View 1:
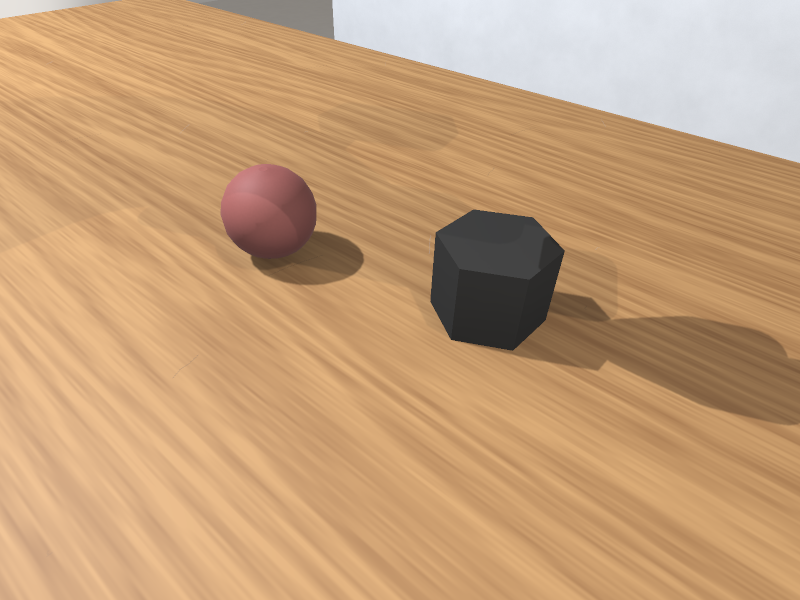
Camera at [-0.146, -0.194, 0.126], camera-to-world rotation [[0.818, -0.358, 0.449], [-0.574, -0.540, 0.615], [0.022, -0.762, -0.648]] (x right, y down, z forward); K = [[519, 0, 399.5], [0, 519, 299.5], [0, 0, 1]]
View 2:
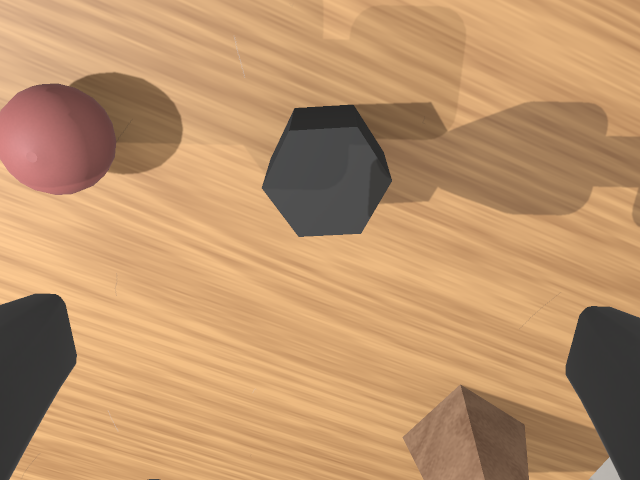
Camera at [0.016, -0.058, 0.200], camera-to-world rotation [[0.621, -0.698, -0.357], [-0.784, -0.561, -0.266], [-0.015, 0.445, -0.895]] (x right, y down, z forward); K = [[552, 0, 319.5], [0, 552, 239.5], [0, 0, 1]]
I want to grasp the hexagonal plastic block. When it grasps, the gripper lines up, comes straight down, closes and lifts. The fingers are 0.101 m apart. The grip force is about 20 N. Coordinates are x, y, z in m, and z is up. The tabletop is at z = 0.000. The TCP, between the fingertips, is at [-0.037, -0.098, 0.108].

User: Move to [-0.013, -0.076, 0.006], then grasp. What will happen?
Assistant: A finger catches its edge, and pushes it aside.

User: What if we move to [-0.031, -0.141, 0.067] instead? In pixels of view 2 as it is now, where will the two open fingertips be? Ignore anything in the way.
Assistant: [278, 308] and [633, 316]

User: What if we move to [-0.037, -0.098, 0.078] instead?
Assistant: [121, 258] and [524, 267]
